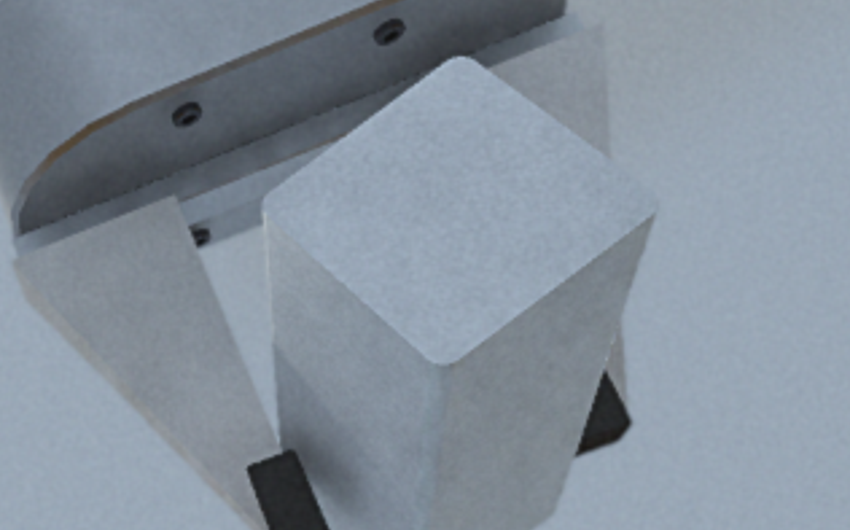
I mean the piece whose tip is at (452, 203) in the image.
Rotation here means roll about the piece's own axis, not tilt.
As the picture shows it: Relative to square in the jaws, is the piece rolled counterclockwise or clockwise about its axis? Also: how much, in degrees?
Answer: Counterclockwise, 18°
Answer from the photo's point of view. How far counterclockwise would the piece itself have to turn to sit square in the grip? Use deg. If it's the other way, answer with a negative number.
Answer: -18
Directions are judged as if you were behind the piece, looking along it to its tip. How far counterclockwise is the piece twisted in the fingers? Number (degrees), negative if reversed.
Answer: -18
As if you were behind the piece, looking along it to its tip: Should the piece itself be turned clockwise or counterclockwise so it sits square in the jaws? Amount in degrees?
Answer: Counterclockwise, 18°
